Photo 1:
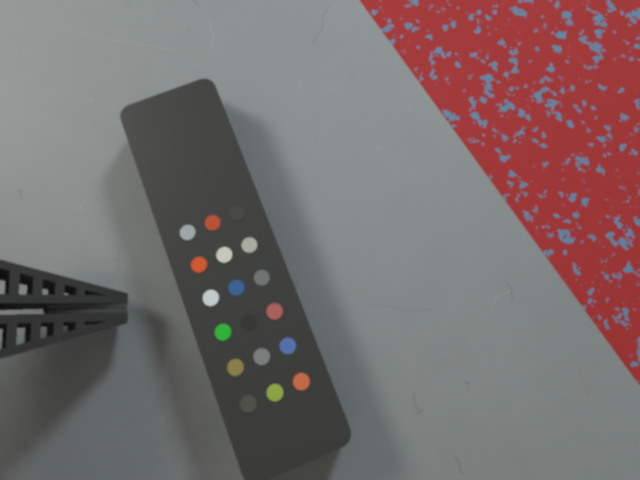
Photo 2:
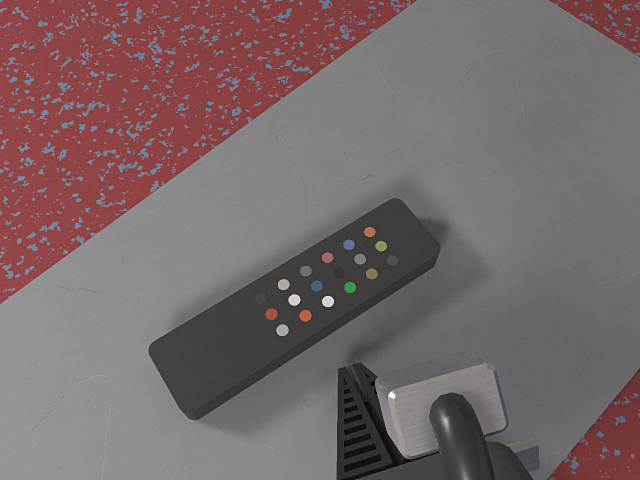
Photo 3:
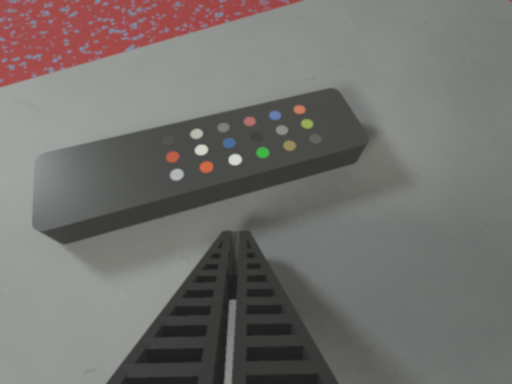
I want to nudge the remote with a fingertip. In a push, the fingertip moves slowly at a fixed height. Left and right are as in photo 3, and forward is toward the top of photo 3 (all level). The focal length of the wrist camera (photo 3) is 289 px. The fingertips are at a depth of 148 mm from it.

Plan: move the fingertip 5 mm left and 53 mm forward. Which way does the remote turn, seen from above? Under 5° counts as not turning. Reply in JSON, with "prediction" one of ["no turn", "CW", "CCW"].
{"prediction": "CCW"}

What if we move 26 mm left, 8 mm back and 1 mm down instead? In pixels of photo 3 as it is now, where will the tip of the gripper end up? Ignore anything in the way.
[183, 257]

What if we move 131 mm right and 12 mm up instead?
[506, 235]

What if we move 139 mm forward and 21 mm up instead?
[241, 35]
